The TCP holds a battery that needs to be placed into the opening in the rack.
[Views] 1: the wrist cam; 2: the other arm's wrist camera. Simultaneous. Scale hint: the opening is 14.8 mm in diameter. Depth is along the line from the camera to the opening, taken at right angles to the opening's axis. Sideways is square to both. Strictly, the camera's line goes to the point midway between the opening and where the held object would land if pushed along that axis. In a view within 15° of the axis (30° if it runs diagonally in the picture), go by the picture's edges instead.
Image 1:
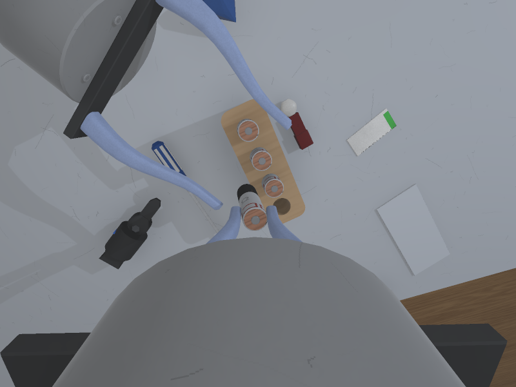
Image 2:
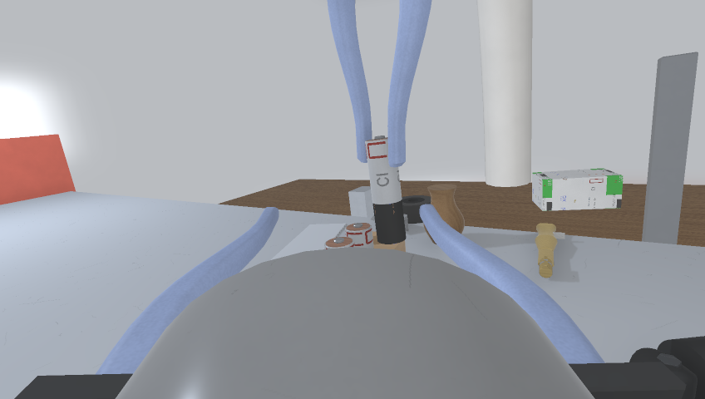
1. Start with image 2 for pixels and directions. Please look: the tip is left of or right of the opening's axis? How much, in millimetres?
8.4 mm right

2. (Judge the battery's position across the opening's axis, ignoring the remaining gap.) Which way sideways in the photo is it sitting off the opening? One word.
right

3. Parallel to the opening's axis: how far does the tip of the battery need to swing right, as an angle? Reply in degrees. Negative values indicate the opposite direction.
-1

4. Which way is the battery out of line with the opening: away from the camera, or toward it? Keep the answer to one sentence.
It is out of line toward the camera.

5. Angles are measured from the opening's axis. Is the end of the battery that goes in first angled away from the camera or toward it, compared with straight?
toward

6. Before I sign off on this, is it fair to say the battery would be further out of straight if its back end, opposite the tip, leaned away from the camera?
Yes
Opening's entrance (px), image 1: x=281, y=206
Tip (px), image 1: x=246, y=193
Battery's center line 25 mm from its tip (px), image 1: x=250, y=204
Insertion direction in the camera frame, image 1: [-0.10, -0.33, 0.94]
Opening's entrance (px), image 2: x=376, y=240
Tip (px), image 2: x=391, y=239
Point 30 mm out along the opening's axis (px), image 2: x=371, y=191
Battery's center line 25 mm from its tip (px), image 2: x=386, y=190
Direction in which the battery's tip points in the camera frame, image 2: [0.13, 0.97, 0.20]
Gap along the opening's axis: 11.4 mm
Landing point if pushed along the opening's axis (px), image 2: x=393, y=260
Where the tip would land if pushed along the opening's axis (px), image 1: x=245, y=188

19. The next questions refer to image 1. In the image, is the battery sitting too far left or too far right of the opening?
Left

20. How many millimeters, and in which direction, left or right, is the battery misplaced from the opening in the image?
21.4 mm, left

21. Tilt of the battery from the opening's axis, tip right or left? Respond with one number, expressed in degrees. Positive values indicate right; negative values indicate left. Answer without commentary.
-2

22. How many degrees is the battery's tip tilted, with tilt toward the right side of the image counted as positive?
-2°
